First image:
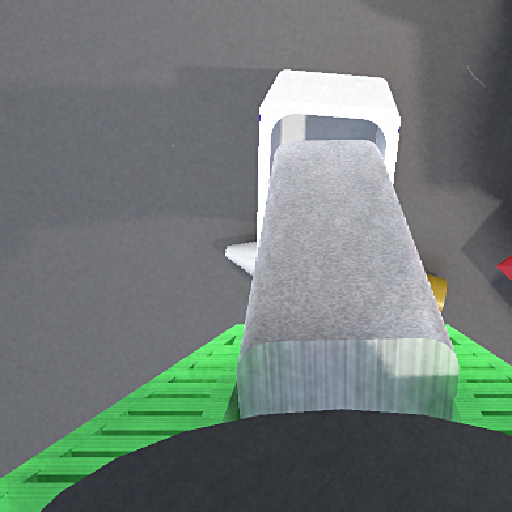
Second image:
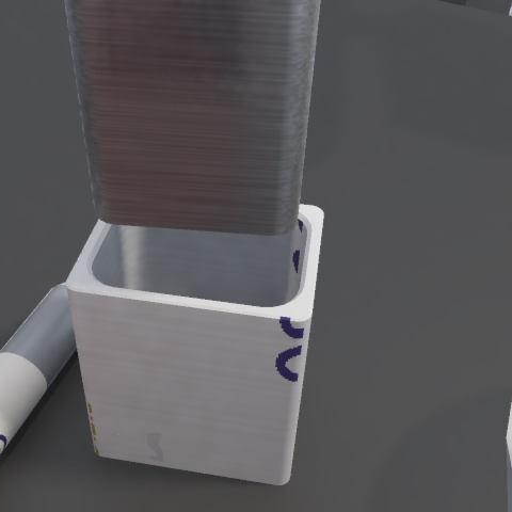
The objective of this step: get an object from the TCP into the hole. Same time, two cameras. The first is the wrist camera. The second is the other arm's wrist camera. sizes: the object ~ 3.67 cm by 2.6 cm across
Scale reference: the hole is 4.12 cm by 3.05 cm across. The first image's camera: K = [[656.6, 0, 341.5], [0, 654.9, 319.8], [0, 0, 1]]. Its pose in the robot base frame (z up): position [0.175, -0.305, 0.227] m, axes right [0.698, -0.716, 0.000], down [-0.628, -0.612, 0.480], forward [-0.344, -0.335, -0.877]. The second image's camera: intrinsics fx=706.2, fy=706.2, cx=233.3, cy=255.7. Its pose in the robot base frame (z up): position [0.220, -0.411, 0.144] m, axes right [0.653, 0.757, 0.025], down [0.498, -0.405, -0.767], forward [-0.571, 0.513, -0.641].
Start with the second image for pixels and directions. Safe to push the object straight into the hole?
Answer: Not yet. Swing the object's tail end 3 degrees away from the camera, pivoting on its tip. Roll it 5 degrees clockwise, as seen from its tail end. Then slide it straight in.

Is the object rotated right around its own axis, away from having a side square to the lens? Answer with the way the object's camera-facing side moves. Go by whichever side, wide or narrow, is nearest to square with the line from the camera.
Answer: no

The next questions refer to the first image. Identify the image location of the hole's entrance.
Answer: (324, 194)

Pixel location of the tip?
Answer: (328, 213)

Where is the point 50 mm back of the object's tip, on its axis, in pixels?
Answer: (335, 303)

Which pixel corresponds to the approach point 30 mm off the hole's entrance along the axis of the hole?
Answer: (321, 234)

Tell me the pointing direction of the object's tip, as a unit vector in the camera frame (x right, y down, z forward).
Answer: [-0.04, -0.48, 0.88]

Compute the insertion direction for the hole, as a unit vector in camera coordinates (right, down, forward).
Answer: [0.00, -0.48, 0.88]

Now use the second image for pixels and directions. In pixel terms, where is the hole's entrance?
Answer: (203, 243)

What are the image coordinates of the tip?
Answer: (201, 185)

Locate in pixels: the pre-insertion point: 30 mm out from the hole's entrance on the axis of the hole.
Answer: (202, 111)

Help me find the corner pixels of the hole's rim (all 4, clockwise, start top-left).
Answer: (126, 190), (310, 212), (296, 308), (81, 279)

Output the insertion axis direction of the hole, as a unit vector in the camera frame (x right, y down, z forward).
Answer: [-0.02, 0.77, 0.64]

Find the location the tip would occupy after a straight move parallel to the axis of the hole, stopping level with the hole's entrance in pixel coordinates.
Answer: (201, 247)

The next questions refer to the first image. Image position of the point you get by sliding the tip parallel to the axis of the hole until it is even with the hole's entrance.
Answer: (329, 194)
